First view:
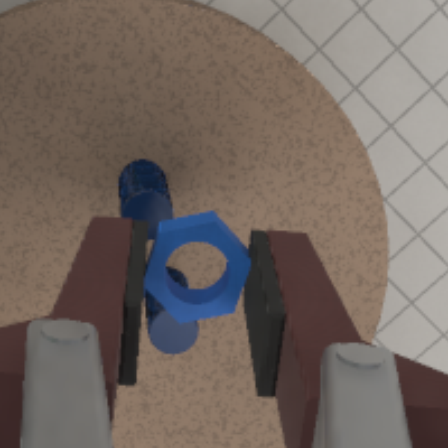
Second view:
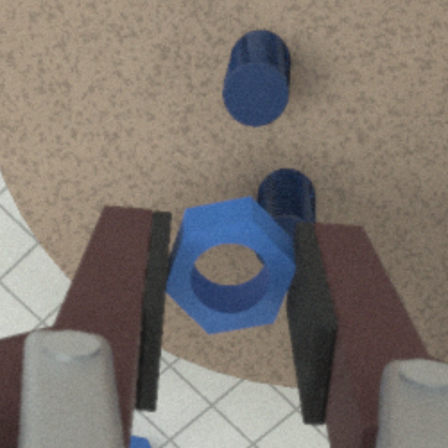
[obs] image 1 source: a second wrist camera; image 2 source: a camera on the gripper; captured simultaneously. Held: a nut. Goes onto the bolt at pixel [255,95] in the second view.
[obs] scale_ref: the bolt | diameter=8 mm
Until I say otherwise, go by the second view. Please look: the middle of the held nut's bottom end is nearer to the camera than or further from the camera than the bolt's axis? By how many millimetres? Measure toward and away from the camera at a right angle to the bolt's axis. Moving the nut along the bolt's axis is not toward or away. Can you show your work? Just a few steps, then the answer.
The second view: leading end at (229, 251), bolt at (255, 95)
The first view: leading end at (195, 259), bolt at (173, 332)
Let g be the gap along the axis, d the offset away from the second view's camera, and s the offset to the right in the second view
s ≈ -0.5 mm
In the second view it looks 17.9 mm out along the axis: 0.25 g + 0.97 d + 0.01 s = 17.9
In the first view it looks -9.4 mm out along the axis: 0.41 g - 0.88 d - 0.25 s = -9.4
Solving: g = 10.6 mm, d = 15.7 mm
So: 15.7 mm further

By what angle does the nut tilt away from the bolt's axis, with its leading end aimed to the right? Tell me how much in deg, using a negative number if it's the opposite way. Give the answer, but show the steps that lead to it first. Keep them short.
Leading end at (229, 251)
10 mm back along its center line: (230, 292)
If it were straight, that would be at (224, 286)
The difference has a component of 6.6 px to the right
At about 9.37 px/mm, that's 6.6 / 9.37 = 0.7 mm
Its rear end leans asin(0.7 / 10) = 4° that way, so its leading end points to the left
So: -4

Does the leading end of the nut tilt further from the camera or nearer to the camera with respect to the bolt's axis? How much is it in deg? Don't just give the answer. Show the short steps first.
Leading end at (229, 251)
10 mm back along its center line: (230, 292)
If it were straight, that would be at (224, 286)
The difference has a component of 5.6 px further from the camera
At about 8.58 px/mm, that's 5.6 / 8.58 = 0.7 mm
Its rear end leans asin(0.7 / 10) = 4° that way, so its leading end points nearer to the camera
So: 4° nearer
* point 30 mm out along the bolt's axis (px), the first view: (189, 428)
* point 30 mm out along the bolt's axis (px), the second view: (244, 175)
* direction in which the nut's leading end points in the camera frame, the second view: [0.04, -0.45, 0.89]
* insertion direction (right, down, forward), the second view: [0.11, -0.38, 0.92]
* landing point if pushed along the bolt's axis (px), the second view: (234, 219)
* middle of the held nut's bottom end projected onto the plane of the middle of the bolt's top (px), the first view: (189, 235)
